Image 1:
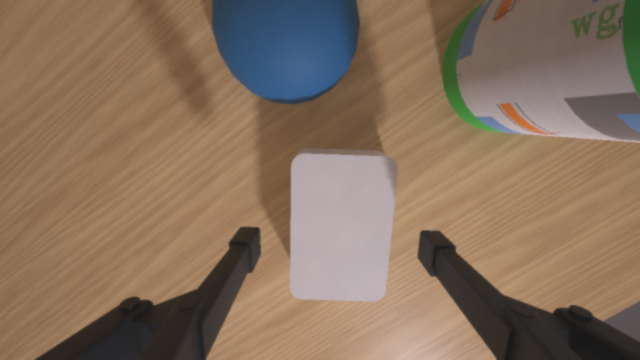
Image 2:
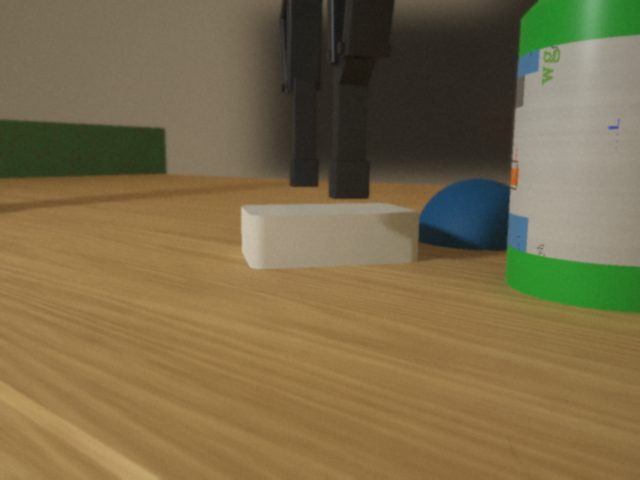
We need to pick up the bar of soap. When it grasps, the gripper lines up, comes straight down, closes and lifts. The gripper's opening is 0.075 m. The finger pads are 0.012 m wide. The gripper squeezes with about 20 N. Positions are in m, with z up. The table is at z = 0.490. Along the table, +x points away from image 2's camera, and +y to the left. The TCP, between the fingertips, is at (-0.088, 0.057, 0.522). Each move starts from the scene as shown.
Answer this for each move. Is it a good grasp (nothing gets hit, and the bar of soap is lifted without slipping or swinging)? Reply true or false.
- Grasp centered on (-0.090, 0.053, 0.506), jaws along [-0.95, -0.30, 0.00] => true
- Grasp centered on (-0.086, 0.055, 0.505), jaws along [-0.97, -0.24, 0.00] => true
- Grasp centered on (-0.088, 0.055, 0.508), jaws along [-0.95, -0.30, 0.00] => true
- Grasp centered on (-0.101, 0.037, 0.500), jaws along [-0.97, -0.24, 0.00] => false
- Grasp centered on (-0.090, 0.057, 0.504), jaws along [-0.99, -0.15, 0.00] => true
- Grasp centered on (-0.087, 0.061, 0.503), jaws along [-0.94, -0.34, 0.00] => true
